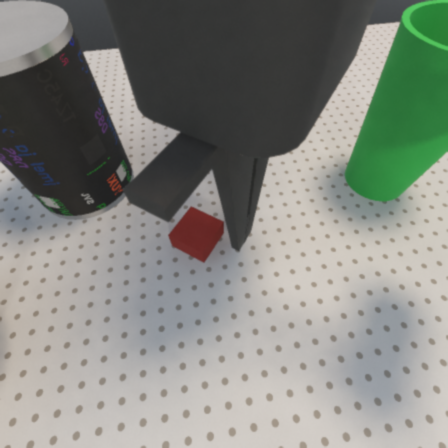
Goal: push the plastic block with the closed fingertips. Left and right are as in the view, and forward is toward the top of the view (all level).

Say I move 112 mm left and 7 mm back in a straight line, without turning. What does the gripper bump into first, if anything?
The plastic block
